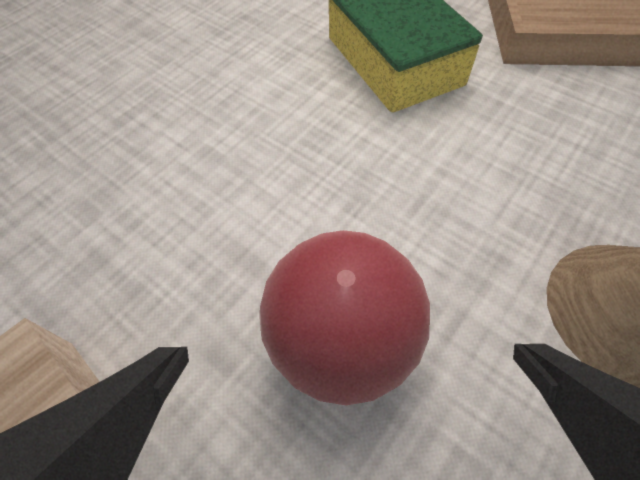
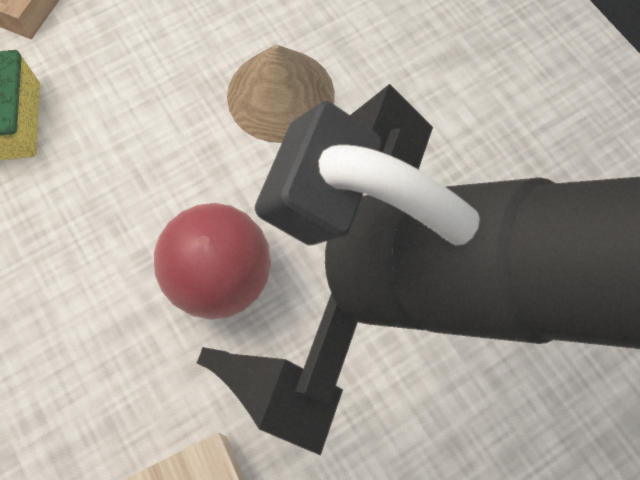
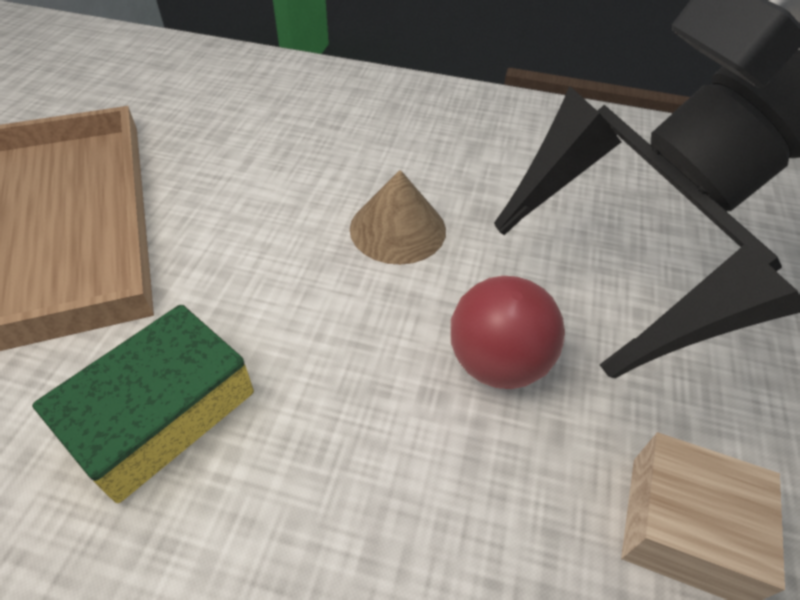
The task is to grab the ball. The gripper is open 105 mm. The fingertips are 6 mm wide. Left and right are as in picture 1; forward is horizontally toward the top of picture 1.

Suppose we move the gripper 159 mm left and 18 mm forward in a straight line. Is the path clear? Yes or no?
No
